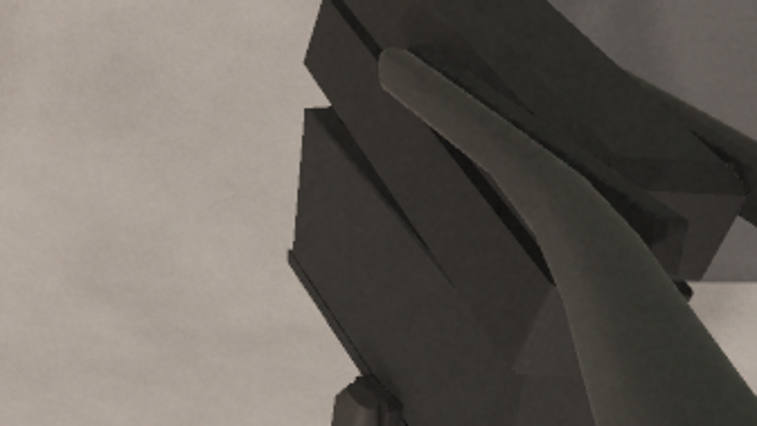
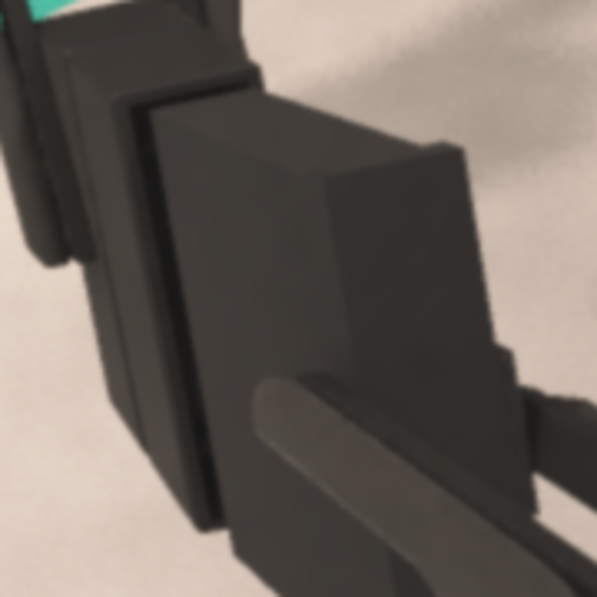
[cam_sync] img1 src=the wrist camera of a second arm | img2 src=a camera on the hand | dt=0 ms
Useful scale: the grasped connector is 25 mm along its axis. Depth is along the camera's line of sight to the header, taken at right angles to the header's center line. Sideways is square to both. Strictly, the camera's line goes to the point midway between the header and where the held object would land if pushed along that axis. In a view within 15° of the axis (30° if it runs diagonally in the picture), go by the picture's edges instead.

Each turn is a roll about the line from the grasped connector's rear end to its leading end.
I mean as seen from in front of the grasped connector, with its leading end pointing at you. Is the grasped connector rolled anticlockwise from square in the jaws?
No
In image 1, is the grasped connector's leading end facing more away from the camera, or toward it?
Toward
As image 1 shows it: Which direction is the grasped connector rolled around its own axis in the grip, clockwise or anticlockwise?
Clockwise
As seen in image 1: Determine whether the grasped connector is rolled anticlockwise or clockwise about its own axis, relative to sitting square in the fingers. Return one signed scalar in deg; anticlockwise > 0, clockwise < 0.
-16
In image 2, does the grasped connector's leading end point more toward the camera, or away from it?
Away
